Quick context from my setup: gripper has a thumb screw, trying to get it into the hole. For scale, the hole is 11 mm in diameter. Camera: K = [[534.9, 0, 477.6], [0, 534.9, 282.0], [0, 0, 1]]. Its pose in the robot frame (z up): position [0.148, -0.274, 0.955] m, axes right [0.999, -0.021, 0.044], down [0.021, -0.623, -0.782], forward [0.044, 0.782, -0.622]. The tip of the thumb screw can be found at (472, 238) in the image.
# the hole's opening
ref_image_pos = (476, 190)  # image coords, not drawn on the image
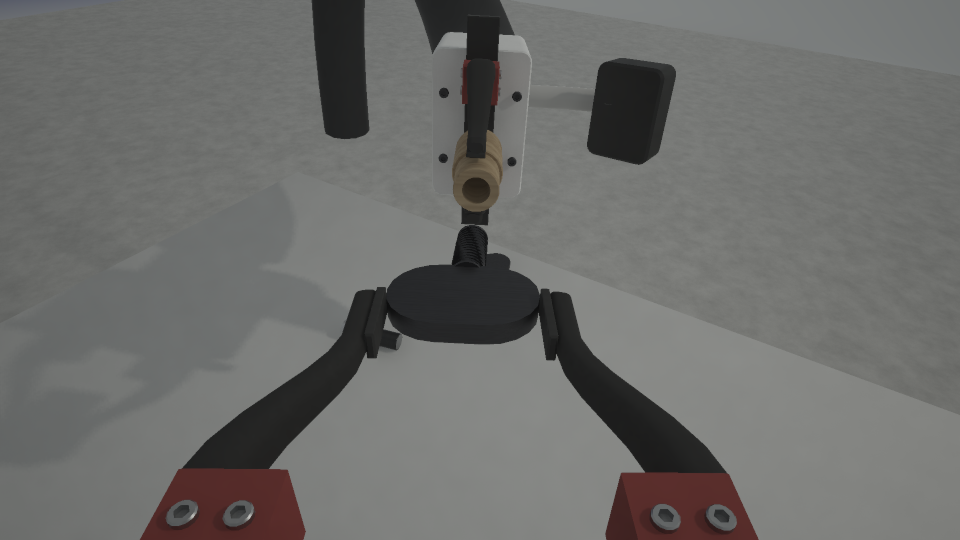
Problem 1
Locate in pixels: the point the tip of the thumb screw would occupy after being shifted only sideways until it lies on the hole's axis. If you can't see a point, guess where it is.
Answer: (472, 247)

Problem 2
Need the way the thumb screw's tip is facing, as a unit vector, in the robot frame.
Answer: [0.09, 0.99, -0.11]

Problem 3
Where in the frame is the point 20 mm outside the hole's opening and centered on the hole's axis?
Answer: (474, 213)

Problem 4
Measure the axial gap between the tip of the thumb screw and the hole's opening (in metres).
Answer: 0.045 m

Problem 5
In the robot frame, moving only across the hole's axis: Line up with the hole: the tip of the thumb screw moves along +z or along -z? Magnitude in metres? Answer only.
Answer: -z, 0.003 m

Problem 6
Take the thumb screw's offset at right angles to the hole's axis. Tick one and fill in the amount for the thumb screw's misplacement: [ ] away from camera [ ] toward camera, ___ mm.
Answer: Toward camera, 3 mm

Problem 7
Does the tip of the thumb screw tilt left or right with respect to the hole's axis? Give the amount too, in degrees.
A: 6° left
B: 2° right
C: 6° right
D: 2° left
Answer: B

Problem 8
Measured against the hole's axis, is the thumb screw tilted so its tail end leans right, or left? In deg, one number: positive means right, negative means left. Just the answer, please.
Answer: -2

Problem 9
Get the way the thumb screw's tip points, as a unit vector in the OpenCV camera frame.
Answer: [0.06, -0.53, 0.85]

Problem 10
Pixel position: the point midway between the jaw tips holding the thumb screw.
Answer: (463, 298)

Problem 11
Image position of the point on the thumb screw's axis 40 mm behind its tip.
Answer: (461, 310)

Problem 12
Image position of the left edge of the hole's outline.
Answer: (462, 189)

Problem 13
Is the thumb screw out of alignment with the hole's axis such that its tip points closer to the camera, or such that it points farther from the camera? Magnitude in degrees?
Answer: farther, 1°

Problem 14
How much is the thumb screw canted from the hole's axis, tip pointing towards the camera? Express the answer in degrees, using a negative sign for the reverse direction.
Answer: -1

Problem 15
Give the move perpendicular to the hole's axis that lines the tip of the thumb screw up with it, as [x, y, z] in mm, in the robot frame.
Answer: [0.0, -0.3, -3.1]

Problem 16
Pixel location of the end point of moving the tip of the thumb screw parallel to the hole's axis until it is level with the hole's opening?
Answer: (476, 183)
